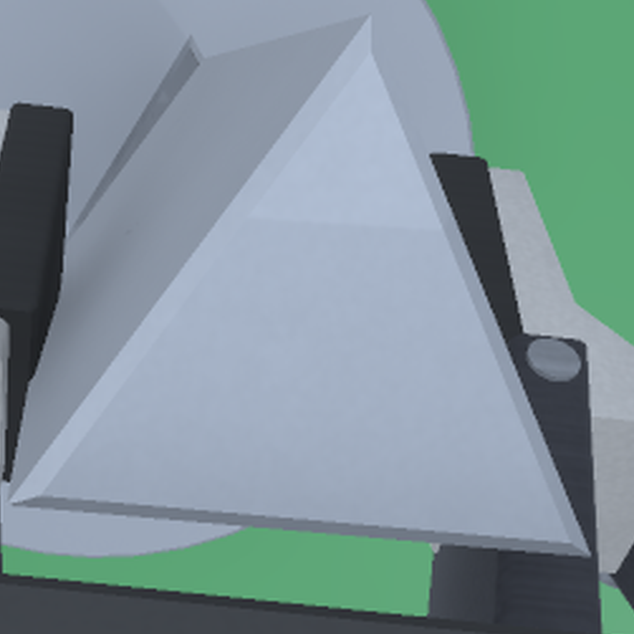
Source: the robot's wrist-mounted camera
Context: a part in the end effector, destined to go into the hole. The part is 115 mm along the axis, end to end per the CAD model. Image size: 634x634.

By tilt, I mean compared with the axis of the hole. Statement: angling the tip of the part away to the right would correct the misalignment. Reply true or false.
true
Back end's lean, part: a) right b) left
a
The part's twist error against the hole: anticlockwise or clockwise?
The twist error is clockwise.
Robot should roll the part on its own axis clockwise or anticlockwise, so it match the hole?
anticlockwise
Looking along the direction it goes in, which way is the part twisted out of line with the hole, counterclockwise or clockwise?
It's twisted 5° clockwise out of line.
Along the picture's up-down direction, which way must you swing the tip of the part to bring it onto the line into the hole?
Upward
